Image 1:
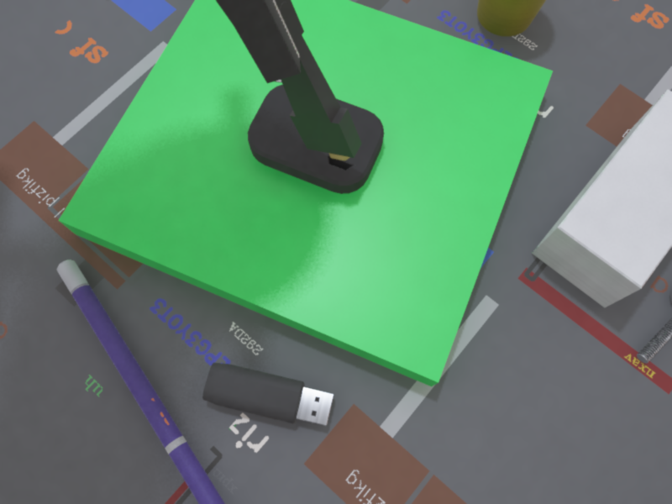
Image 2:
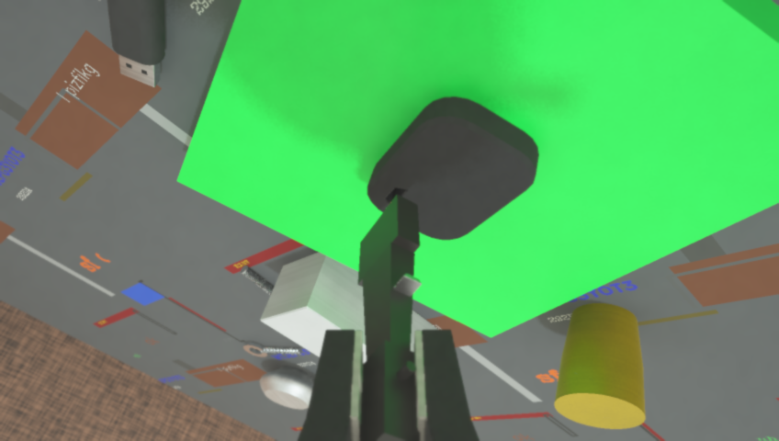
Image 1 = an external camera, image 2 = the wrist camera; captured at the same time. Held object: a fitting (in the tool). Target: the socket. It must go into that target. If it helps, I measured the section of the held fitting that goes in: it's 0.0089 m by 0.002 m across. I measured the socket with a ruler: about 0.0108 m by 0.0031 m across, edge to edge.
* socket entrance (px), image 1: (339, 163)
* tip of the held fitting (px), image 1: (339, 157)
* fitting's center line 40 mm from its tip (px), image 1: (303, 81)
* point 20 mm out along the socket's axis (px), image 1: (339, 138)
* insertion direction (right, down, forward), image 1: [0.00, 0.32, 0.95]
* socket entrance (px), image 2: (394, 196)
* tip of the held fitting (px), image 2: (388, 210)
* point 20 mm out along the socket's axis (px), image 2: (377, 248)
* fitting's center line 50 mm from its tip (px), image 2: (388, 334)
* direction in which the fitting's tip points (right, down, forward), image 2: [0.00, -0.61, 0.79]
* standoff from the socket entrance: 5.8 mm
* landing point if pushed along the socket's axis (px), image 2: (392, 195)
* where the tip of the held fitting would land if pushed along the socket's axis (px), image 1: (339, 164)

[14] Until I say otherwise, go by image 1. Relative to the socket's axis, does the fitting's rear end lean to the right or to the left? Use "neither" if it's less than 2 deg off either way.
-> left

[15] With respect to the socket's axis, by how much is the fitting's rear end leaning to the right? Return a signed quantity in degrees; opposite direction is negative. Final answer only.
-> -17.7

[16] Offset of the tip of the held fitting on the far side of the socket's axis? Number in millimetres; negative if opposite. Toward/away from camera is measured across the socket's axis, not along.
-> -0.4

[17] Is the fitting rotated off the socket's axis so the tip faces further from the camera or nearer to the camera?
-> nearer

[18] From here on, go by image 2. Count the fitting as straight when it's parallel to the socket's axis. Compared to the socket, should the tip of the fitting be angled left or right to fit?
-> Right.

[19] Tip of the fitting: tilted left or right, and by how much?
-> Left by 10.7°
